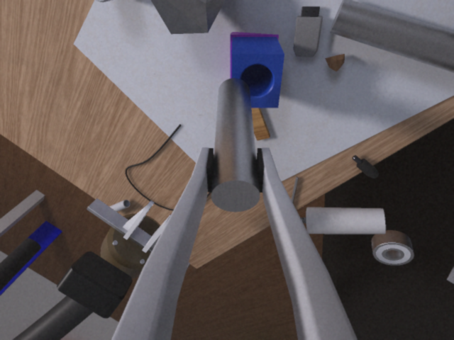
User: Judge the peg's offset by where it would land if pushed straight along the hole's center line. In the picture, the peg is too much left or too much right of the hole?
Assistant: Too much left
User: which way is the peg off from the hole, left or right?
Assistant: left
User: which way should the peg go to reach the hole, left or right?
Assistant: right
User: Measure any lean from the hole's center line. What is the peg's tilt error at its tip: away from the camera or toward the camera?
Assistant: The tip is off by 6° toward the camera.
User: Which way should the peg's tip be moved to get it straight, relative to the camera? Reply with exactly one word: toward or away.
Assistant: away
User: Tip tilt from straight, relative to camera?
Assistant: 6° toward the camera.
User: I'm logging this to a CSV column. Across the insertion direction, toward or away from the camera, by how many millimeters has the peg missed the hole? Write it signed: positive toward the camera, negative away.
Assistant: -2.9
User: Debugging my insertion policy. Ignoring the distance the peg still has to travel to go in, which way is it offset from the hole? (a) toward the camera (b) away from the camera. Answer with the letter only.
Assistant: b
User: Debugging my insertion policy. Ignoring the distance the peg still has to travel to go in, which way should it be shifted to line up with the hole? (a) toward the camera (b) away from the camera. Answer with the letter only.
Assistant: a
